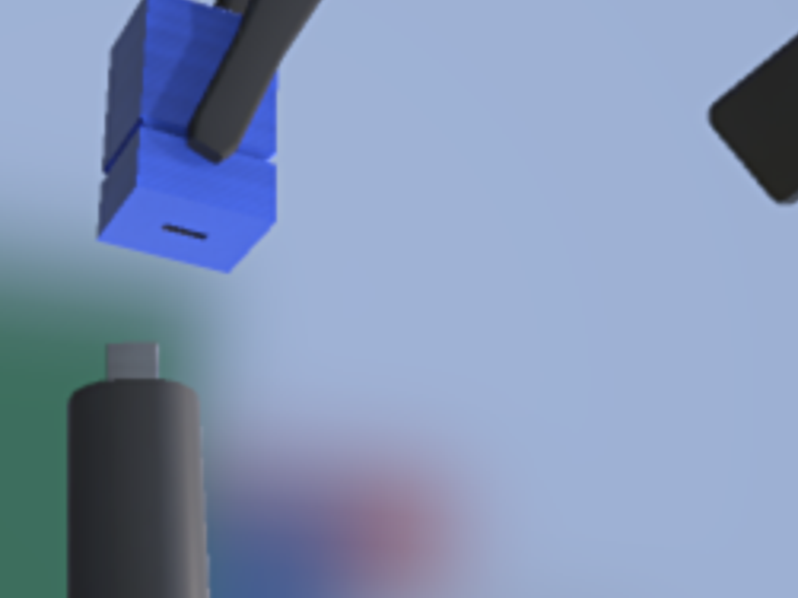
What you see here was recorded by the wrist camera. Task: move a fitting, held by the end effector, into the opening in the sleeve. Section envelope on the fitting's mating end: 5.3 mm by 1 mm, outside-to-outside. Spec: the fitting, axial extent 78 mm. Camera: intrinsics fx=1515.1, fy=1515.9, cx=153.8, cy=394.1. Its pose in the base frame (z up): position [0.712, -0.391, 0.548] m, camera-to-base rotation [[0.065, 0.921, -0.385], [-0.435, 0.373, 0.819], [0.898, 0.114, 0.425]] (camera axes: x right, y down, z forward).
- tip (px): [132, 345]
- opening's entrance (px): [184, 232]
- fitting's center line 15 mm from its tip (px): [135, 475]
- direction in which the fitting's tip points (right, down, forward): [-0.03, -0.86, 0.51]
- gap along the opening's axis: 23.8 mm
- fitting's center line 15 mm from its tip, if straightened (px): [124, 481]
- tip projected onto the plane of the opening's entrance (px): [143, 150]
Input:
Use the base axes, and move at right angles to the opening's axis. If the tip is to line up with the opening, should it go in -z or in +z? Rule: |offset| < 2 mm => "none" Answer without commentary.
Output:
+z
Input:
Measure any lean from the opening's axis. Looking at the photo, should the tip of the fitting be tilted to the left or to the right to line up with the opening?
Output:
To the right.
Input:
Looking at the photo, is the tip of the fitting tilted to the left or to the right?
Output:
To the left.
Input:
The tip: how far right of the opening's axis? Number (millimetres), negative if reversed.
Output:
-5.2
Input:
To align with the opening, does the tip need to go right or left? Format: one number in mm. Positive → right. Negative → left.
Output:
+5.2
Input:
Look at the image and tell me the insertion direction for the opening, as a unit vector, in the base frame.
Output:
[-0.99, 0.00, 0.12]
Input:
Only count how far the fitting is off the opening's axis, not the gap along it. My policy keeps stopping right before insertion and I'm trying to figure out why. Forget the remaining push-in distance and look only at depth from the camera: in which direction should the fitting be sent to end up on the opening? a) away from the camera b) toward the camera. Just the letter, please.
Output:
a
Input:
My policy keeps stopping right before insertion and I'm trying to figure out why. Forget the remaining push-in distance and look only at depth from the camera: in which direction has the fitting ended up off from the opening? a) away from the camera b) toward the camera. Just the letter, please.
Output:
b
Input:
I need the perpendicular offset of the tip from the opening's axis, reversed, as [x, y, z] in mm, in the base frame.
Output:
[1.4, 12.6, 11.4]
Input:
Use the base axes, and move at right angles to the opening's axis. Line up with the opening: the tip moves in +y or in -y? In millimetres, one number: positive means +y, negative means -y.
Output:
+12.6
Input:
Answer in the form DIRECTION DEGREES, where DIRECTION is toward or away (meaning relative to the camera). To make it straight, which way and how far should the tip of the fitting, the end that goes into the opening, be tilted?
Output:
toward 5
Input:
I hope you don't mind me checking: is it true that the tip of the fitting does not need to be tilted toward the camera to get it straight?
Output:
No
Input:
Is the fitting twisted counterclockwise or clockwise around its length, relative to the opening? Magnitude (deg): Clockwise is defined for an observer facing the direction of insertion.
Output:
Unclear from this view: probably between 3° counterclockwise and 32° counterclockwise. I'd look again from closer, or from another side.
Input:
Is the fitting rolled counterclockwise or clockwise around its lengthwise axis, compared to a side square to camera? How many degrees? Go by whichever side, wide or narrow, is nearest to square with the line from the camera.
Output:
Unclear from this view: somewhere between 21° clockwise and 8° counterclockwise. A closer look or another angle would help.
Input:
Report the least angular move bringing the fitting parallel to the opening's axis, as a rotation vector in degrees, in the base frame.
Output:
[1, 1, 6]
